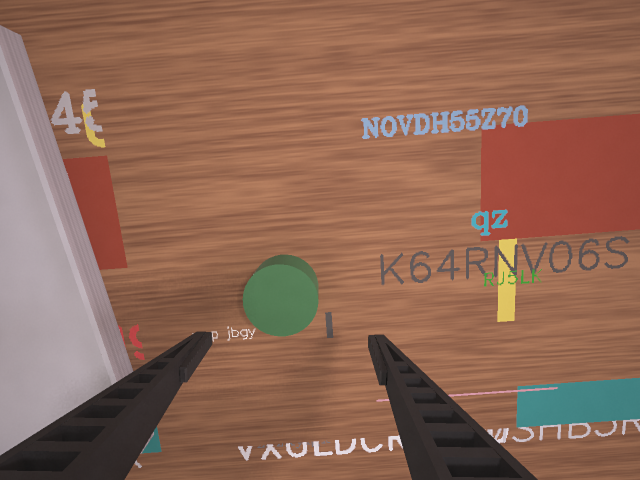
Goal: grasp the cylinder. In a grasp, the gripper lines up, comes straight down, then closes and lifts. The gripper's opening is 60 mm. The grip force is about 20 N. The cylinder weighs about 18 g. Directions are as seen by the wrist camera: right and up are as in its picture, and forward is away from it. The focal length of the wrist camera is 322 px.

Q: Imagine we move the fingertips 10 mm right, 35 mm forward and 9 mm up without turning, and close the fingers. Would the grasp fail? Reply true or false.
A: true

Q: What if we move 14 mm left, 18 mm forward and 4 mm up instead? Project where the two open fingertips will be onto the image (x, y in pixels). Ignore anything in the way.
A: [195, 317] and [331, 319]

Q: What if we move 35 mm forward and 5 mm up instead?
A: [236, 305] and [357, 307]
